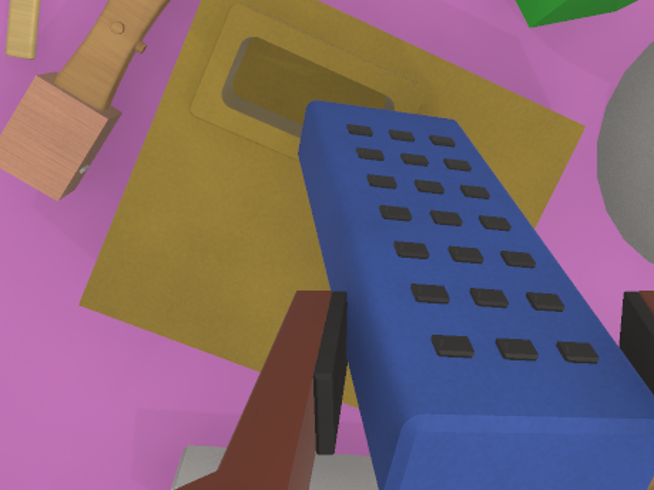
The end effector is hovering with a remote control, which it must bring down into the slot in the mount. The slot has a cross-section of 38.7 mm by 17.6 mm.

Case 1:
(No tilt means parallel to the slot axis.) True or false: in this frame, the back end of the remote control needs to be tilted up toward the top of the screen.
True
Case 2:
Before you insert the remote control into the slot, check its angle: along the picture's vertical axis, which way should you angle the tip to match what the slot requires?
Down
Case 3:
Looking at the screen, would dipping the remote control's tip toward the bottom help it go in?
Yes
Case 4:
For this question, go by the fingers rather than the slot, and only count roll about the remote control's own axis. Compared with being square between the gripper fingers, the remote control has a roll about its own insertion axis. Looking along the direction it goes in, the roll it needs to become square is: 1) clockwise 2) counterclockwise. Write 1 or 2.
2
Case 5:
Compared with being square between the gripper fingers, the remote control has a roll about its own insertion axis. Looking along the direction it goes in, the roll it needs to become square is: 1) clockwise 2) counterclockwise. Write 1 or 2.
2
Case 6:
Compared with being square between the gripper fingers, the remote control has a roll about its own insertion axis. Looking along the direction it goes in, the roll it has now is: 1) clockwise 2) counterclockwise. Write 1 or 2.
1
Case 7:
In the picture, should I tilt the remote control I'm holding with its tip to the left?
No
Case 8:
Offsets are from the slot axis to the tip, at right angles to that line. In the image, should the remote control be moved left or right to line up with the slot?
Left
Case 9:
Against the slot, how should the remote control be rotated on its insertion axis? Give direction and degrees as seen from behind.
Clockwise 14°
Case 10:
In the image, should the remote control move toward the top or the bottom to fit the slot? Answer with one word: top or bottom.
top
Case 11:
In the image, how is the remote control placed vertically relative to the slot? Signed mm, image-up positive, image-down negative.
-8.2 mm
